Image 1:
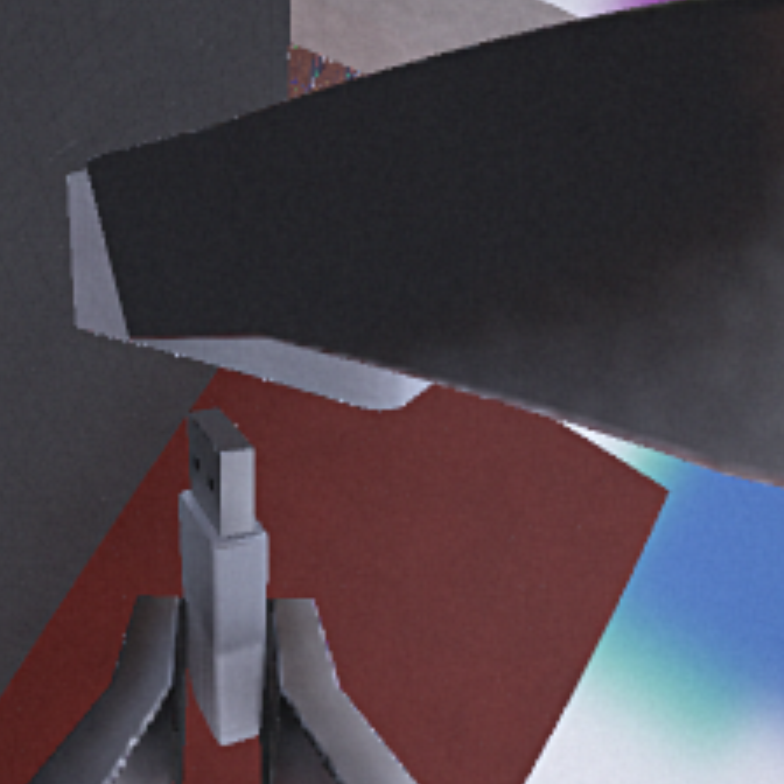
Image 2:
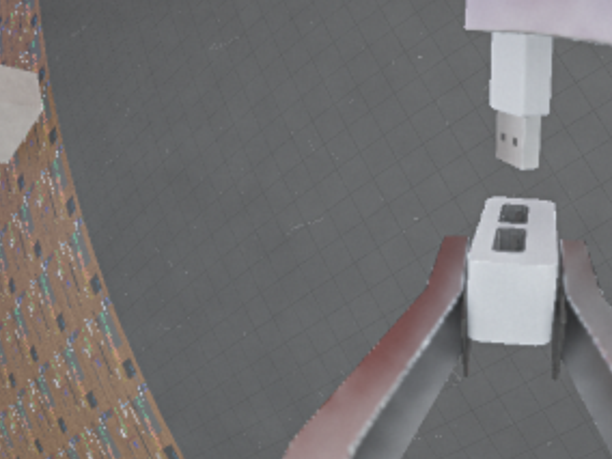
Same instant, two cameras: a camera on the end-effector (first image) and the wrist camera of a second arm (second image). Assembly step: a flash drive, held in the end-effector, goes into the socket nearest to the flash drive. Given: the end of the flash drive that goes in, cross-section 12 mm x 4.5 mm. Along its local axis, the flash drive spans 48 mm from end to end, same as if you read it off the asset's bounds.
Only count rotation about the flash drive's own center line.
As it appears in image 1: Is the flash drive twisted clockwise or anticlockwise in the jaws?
Anticlockwise
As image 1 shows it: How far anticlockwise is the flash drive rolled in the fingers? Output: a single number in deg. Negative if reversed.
20.5
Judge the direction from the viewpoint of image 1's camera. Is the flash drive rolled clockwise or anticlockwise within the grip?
Anticlockwise
